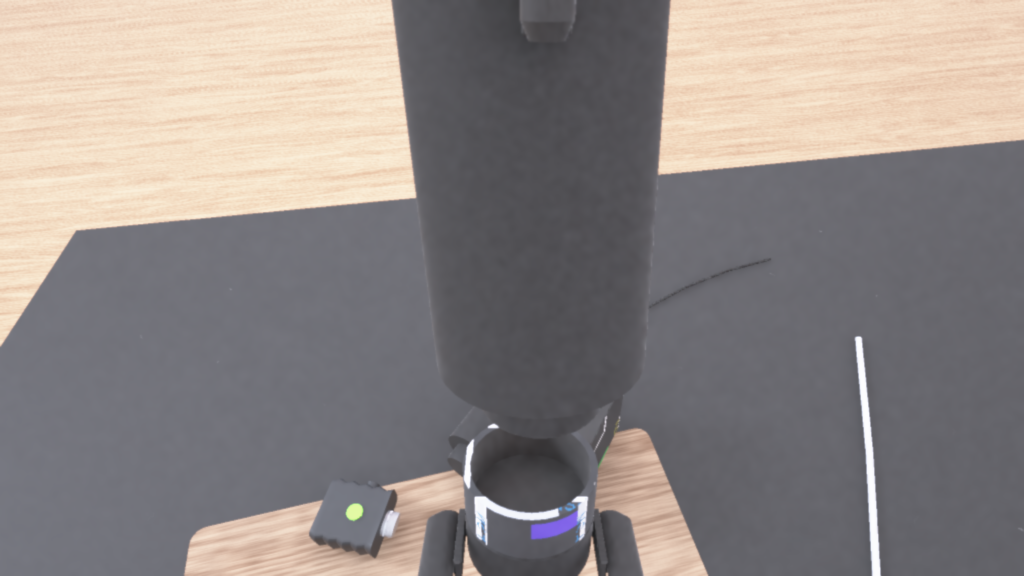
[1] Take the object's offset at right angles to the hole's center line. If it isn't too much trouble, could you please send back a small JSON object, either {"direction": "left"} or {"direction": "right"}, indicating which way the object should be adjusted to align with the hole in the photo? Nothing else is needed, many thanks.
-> {"direction": "left"}
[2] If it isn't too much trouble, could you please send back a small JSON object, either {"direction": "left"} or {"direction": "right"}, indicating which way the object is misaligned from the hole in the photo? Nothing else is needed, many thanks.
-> {"direction": "right"}
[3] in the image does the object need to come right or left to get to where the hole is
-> left
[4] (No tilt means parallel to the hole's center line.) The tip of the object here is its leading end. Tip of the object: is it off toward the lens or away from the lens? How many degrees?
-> Toward the lens, 2°
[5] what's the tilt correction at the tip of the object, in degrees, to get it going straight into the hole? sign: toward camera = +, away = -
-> -2°
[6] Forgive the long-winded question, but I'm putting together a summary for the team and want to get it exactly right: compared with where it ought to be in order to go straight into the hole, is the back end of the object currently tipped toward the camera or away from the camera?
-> Away
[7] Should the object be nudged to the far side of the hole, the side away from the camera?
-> Yes
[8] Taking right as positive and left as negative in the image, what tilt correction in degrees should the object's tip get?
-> -3°
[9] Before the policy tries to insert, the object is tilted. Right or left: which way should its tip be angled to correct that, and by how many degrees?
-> Left, 3 degrees
